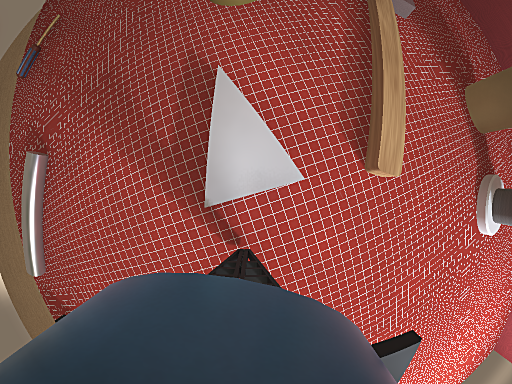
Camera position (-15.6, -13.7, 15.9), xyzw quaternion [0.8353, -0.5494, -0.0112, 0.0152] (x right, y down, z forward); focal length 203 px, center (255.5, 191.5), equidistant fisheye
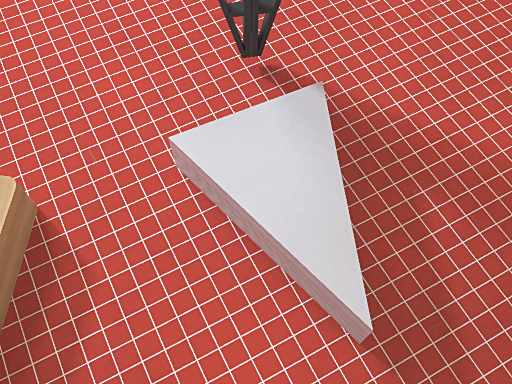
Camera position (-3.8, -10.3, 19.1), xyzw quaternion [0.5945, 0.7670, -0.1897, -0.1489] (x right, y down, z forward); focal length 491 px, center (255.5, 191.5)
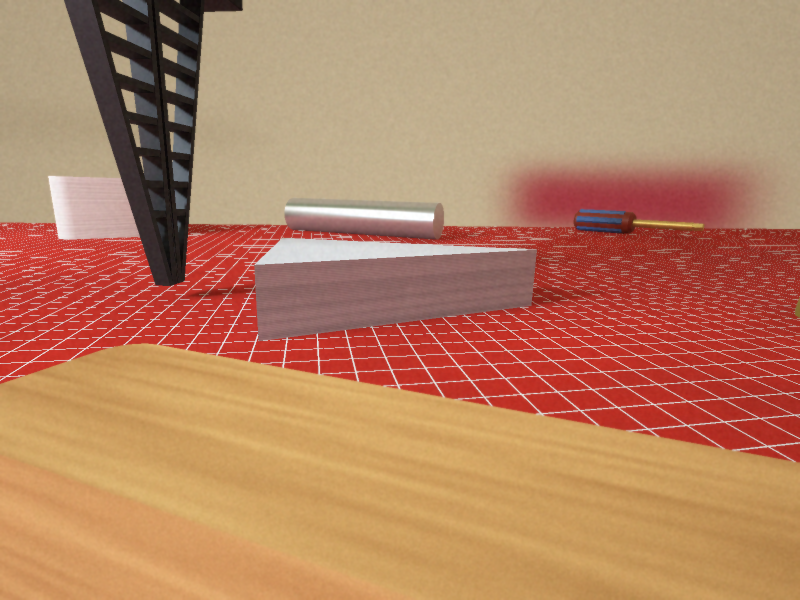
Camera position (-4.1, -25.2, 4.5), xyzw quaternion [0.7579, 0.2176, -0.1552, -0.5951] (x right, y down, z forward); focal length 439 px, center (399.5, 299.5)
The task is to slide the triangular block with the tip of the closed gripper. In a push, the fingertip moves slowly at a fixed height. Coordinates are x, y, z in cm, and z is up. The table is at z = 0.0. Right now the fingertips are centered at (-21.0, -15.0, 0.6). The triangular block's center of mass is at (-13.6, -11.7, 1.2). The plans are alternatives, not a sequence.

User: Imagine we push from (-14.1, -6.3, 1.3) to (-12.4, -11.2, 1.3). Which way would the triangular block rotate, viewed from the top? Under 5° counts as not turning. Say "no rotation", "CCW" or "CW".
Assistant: CW

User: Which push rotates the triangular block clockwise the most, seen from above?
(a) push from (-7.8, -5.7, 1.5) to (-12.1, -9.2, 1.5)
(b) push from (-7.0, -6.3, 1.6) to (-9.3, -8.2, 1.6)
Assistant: (a)

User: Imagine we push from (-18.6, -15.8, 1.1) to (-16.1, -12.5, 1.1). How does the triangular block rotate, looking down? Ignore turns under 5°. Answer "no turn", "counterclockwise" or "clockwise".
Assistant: clockwise

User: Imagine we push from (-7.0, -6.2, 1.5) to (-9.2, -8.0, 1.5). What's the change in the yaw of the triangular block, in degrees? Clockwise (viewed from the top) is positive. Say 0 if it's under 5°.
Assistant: 0

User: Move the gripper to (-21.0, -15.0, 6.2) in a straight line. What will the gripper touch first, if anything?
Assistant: Nothing

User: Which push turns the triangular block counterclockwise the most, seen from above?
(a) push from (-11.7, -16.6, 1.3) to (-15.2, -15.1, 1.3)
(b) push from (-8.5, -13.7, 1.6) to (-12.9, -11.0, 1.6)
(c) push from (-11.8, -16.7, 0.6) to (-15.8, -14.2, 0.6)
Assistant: (b)
